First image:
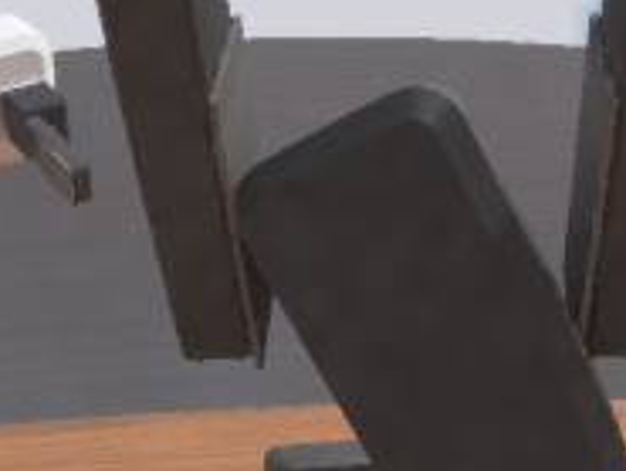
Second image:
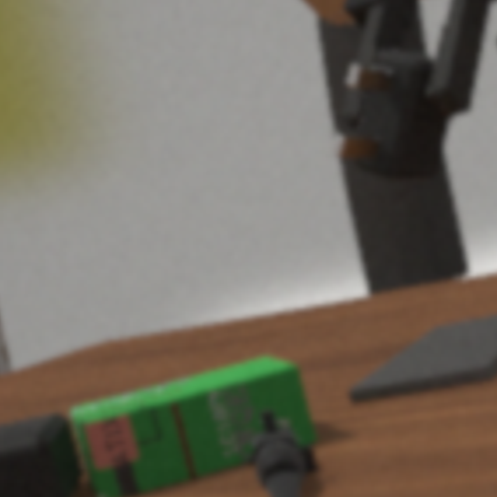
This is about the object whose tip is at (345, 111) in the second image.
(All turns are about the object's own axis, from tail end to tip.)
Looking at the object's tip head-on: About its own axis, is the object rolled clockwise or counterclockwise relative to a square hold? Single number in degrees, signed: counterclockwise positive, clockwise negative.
-27
